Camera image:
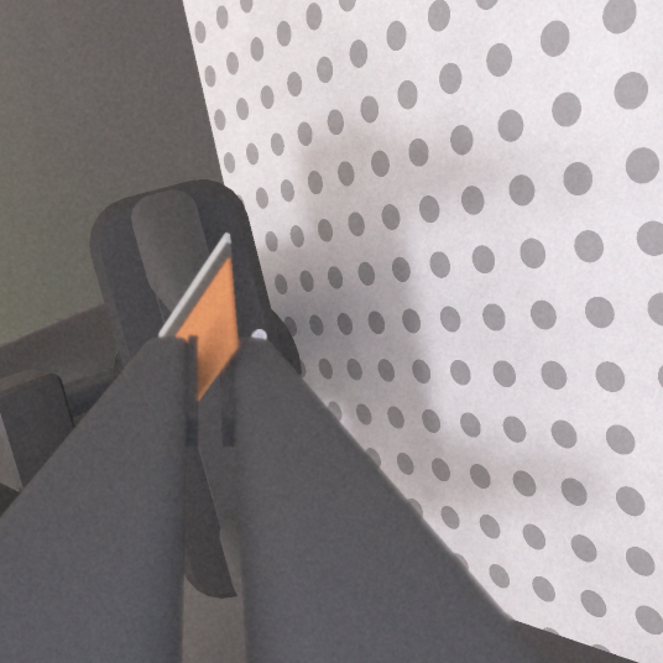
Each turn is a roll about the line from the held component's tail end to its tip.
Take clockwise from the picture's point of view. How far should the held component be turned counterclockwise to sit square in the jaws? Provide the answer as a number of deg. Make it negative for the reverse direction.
+30.8
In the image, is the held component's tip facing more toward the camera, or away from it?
away
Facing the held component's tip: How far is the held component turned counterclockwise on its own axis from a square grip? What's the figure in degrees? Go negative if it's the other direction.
+30.8
